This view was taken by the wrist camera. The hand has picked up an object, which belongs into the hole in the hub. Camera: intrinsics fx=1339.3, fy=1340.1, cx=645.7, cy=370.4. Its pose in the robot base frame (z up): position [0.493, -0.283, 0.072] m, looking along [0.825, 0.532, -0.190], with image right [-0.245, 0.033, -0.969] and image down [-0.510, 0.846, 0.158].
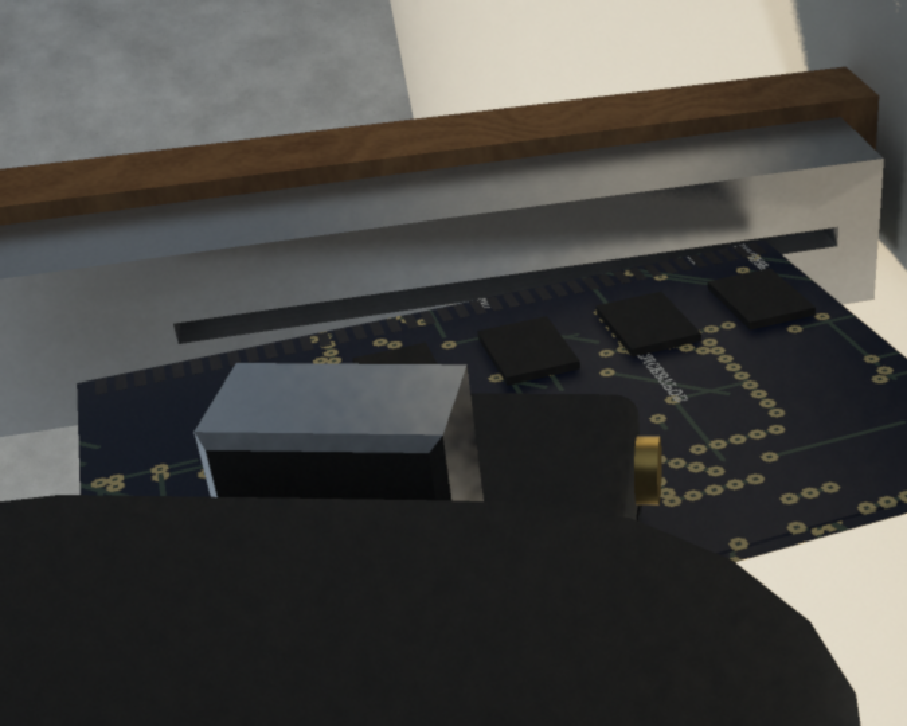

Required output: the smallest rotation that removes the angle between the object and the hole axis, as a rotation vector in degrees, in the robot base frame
[0, 7, -3]
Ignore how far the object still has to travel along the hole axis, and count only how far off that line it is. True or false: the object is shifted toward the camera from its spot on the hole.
True
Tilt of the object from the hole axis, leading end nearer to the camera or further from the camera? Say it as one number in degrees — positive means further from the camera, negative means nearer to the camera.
2
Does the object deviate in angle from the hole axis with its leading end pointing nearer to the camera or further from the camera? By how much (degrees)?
2° further
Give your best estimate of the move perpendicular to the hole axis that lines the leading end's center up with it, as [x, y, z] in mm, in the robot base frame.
[0.0, 1.9, -10.2]
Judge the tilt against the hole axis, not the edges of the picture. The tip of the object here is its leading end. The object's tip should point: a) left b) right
b
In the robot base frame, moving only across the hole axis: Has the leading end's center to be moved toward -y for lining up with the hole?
no
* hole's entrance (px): (522, 282)
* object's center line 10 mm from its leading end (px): (468, 347)
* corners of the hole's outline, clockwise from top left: (179, 322), (833, 227), (832, 247), (184, 343)
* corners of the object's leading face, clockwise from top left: (95, 378), (749, 242), (750, 253), (98, 391)
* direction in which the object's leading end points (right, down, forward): [-0.36, -0.44, 0.82]
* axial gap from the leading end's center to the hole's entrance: 7.8 mm
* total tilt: 8°
